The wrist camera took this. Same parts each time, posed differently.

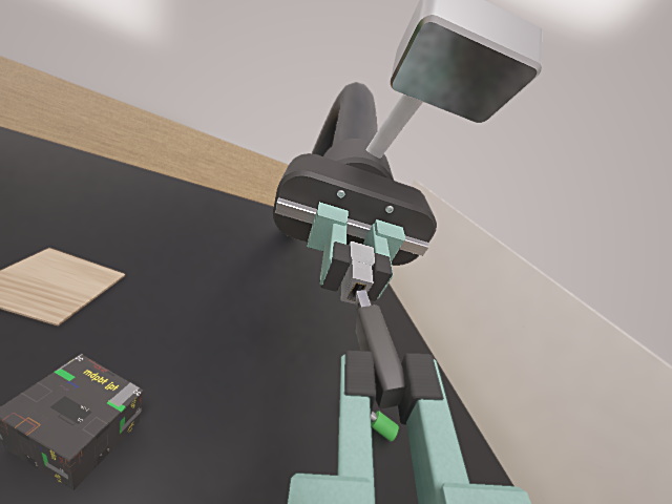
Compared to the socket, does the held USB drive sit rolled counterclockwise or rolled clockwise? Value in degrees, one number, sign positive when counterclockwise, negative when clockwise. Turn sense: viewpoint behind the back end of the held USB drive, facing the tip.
17

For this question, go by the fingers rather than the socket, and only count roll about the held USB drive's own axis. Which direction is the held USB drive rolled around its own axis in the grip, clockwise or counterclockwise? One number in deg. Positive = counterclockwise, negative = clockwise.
0
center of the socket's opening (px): [356, 292]
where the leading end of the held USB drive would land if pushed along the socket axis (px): [359, 288]

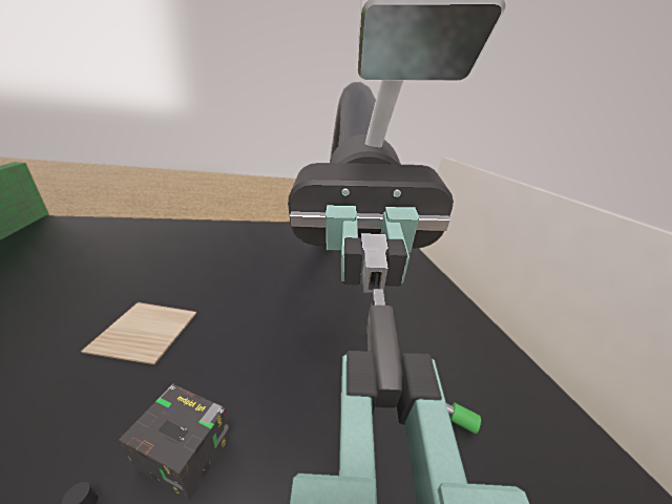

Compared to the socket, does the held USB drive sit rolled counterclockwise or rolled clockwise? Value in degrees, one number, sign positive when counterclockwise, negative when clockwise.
0

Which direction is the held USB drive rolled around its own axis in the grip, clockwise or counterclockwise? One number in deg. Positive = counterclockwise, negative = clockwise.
0
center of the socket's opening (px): [375, 280]
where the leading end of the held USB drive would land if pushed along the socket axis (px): [375, 280]

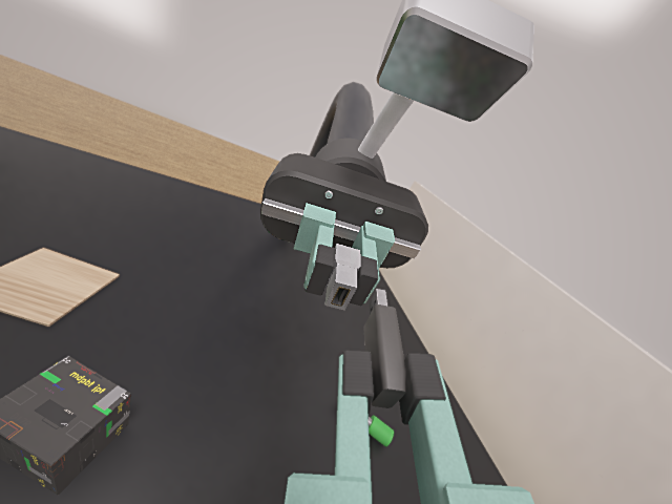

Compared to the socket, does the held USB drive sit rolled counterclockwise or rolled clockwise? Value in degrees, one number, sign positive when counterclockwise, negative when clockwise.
5

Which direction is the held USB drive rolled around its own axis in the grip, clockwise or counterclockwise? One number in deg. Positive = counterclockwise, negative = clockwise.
-13
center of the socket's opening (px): [340, 296]
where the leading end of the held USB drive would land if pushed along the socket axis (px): [376, 296]
